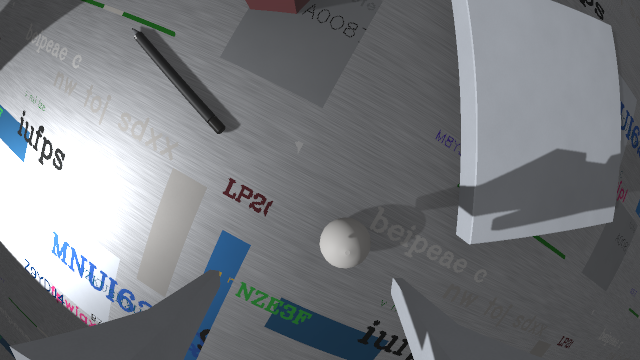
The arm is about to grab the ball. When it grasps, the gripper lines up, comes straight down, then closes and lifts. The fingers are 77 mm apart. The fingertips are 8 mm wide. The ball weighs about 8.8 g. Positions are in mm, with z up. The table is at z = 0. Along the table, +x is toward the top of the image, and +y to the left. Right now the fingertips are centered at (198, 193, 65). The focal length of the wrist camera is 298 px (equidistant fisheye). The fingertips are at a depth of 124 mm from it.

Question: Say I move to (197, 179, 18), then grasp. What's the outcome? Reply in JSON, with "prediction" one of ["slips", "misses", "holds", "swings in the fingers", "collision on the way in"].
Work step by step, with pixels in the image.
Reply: Open fingertips: (266, 243) and (395, 247)
Their height above the table: 18 mm
Way in: clear.
The fingers overlap it by 13 mm from their tips.
Width at the pads: 29 mm
Once gripped, the pads press on it about 10° from head-on.
Weight: about 8.8 g
Center of mass: (345, 243), 1 mm horizontally from the middle of where it's gripped
The pads can hold that.
Answer: {"prediction": "holds"}
